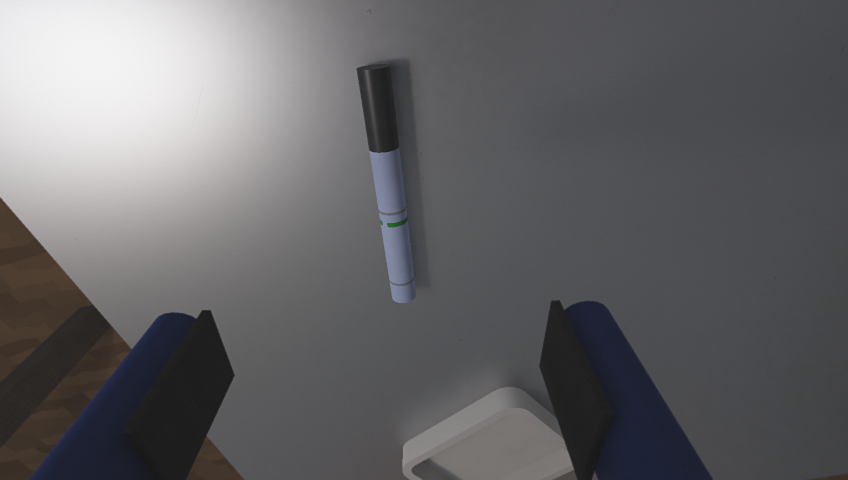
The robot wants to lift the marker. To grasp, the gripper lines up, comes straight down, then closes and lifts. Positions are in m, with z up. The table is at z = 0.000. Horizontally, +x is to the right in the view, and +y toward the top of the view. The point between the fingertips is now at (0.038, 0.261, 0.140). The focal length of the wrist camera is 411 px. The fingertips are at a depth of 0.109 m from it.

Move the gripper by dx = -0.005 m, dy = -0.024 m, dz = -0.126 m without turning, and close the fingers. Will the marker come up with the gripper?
No.

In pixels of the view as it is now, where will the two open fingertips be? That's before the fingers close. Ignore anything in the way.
(315, 209) and (467, 205)

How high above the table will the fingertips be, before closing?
0.015 m
